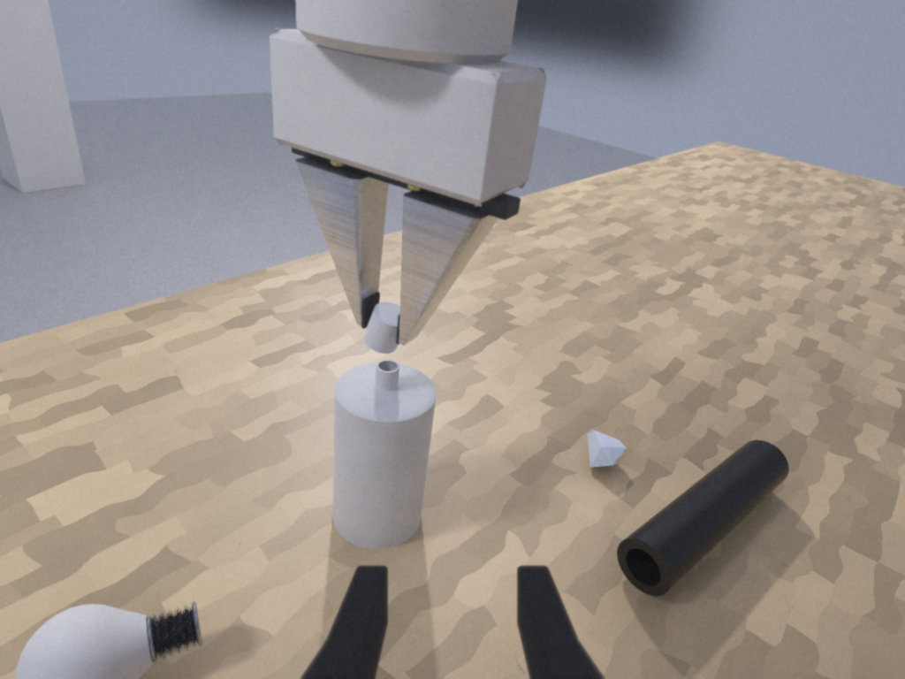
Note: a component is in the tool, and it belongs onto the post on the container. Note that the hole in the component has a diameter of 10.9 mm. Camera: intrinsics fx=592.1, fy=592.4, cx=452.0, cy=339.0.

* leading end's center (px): [380, 341]
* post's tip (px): [387, 365]
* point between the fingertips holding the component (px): [387, 332]
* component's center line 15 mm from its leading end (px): [391, 315]
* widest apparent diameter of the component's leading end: 35 px
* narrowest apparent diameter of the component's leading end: 22 px
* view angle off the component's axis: 51°
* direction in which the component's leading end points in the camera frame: [-0.37, 0.72, 0.59]
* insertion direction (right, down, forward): [-0.11, 0.85, 0.51]
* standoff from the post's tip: 0.0109 m
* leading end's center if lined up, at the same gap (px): [389, 344]
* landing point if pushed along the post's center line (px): [379, 362]
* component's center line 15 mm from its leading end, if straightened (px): [382, 311]

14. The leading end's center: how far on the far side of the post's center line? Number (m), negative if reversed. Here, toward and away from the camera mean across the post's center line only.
0.0020

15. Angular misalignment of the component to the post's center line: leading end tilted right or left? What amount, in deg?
left, 15°

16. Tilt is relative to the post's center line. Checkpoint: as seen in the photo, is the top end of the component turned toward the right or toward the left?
right

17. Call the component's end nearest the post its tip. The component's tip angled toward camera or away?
away

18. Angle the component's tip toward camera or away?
toward
